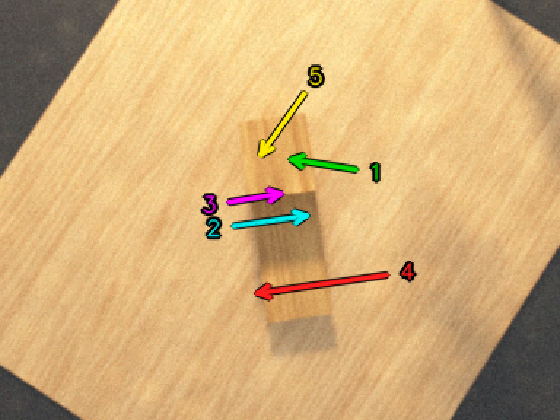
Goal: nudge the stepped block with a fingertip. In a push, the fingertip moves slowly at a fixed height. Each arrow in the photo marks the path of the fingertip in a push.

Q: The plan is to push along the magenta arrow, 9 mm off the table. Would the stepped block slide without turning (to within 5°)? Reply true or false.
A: true
